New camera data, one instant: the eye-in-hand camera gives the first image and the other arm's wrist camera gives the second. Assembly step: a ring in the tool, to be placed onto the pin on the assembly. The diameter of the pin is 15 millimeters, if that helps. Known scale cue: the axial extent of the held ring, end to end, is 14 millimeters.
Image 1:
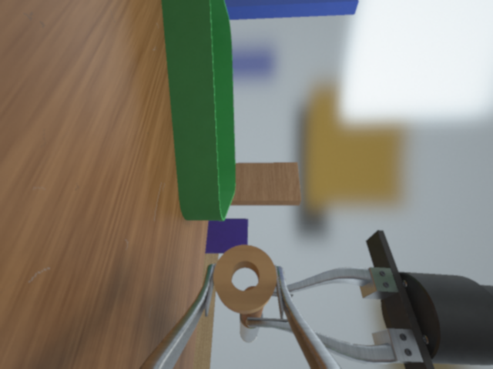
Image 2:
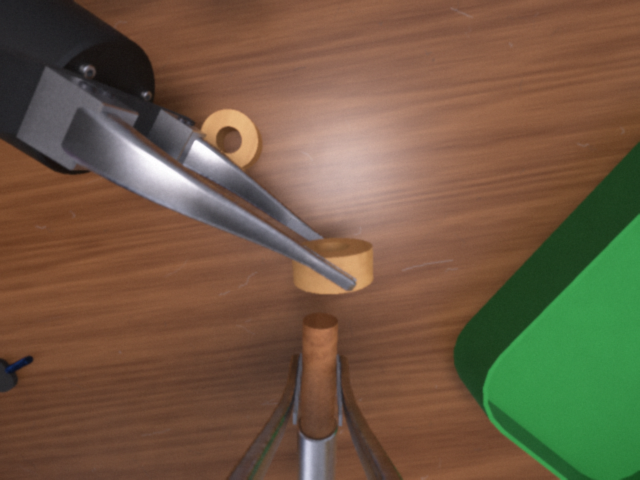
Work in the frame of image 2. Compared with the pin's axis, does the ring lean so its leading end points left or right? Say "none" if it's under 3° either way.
Right
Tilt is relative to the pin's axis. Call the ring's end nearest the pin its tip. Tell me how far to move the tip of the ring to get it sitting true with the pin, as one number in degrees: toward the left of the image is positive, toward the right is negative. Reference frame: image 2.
4.6°
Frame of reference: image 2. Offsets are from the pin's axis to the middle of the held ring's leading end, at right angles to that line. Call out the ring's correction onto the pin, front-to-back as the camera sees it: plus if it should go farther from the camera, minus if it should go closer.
-6 mm
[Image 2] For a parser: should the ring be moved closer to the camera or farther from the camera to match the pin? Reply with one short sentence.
It should be moved closer to the camera.
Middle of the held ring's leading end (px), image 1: [244, 281]
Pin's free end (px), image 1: [253, 298]
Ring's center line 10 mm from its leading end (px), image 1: [245, 277]
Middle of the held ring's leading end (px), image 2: [333, 279]
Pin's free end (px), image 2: [320, 320]
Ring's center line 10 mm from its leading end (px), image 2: [332, 256]
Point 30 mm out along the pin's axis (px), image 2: [322, 251]
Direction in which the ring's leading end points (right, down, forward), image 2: [0.06, 0.97, 0.22]
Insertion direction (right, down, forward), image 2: [-0.03, 0.98, 0.22]
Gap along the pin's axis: 17 mm
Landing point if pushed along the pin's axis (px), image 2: [331, 314]
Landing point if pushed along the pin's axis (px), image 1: [244, 289]
